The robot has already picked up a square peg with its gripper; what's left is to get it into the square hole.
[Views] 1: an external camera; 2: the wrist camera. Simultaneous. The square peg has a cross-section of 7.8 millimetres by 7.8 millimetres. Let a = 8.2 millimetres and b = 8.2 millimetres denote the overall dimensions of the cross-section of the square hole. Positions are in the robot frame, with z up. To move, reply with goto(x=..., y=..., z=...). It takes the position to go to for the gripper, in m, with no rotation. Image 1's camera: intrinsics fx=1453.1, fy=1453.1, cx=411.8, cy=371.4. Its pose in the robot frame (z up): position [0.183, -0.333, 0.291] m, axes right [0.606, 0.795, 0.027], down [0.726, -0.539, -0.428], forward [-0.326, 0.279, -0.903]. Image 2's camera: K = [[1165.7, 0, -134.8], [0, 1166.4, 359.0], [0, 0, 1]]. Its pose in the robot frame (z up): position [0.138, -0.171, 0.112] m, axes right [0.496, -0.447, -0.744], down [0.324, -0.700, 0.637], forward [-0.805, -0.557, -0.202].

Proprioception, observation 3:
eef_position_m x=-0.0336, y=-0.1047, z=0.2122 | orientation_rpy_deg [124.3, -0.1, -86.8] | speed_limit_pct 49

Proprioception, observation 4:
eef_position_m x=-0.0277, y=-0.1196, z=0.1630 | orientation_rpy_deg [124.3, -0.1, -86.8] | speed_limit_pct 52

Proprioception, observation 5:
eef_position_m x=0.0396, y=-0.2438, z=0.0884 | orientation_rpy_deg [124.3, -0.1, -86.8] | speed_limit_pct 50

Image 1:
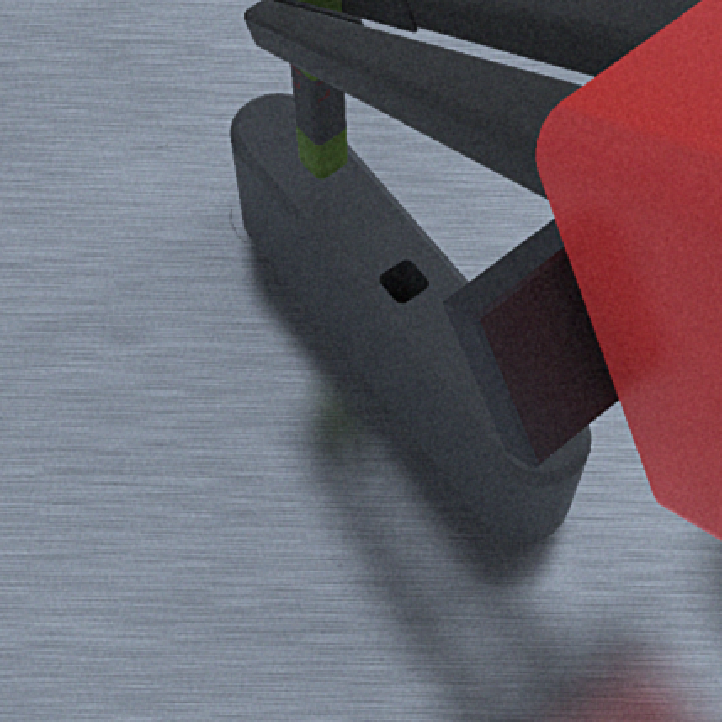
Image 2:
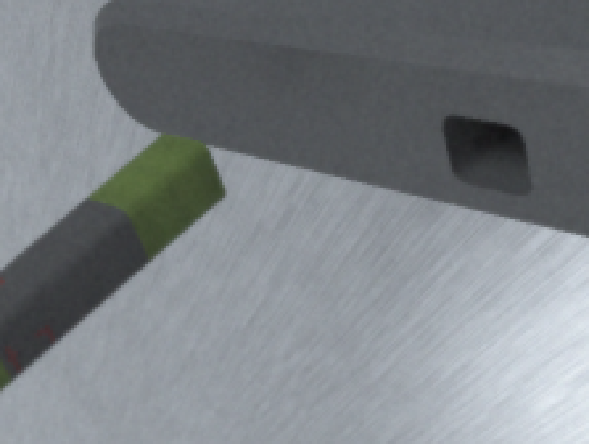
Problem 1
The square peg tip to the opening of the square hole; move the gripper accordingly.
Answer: goto(x=0.0670, y=-0.2440, z=0.0781)
